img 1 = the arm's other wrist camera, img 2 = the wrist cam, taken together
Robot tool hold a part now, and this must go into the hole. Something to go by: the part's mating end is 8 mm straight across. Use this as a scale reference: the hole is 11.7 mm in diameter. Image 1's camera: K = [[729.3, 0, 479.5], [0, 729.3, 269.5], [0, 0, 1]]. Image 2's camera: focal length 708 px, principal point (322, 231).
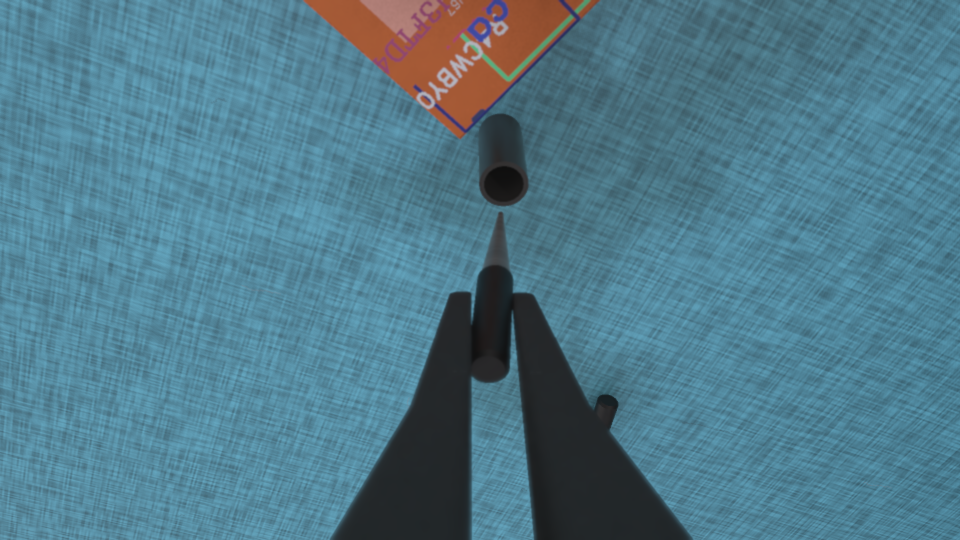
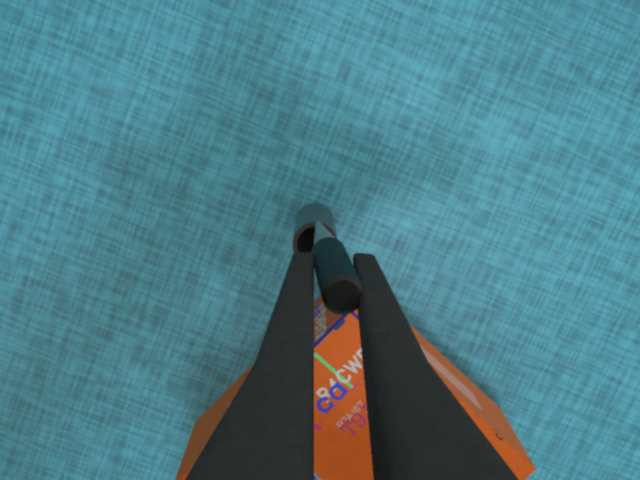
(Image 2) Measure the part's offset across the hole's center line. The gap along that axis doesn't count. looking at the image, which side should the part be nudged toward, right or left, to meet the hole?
left
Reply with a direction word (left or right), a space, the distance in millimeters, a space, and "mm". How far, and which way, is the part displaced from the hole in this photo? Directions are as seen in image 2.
right 1 mm
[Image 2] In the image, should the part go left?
Yes
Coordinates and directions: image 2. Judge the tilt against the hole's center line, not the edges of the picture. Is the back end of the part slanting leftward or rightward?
It slants rightward.
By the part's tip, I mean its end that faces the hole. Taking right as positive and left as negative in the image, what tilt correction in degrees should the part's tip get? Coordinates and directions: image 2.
4°
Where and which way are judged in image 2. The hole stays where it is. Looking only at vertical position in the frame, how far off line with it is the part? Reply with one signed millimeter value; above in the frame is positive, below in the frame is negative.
+8 mm
